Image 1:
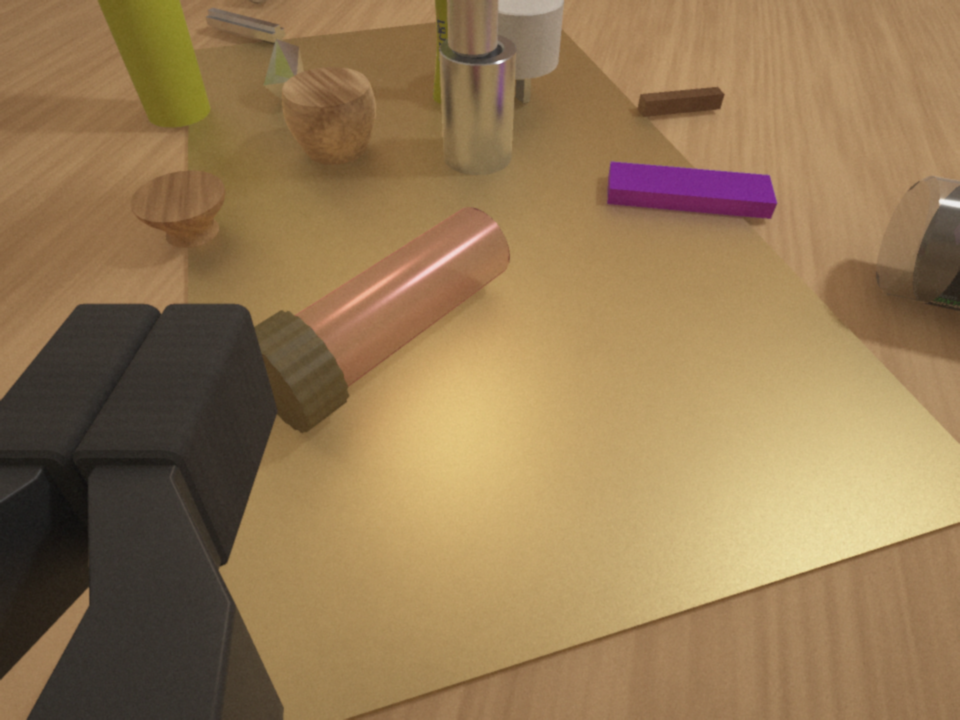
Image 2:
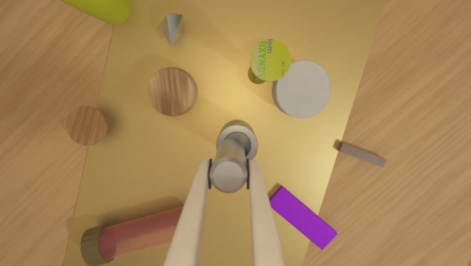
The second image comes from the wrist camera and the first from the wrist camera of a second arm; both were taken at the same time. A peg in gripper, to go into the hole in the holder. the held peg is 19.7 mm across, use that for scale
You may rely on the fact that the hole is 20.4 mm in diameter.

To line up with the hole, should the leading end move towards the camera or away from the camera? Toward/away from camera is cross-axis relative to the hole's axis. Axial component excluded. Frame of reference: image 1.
away

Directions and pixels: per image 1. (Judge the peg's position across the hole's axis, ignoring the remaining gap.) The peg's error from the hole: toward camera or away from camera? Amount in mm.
Toward camera, 5.1 mm.

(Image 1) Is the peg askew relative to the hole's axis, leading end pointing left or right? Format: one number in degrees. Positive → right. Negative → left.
-0.3

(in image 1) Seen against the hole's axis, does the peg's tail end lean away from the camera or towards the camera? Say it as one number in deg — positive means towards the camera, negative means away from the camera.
+0.4
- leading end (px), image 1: [472, 48]
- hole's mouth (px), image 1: [477, 47]
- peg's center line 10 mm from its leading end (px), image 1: [472, 22]
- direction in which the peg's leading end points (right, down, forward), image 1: [-0.01, 0.67, 0.75]
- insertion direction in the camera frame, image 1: [0.00, 0.67, 0.74]
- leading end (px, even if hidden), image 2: [231, 150]
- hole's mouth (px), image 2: [237, 145]
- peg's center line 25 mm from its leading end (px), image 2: [230, 157]
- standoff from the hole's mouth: 1.6 mm
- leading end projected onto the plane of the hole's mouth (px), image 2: [231, 149]
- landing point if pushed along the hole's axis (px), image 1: [472, 52]
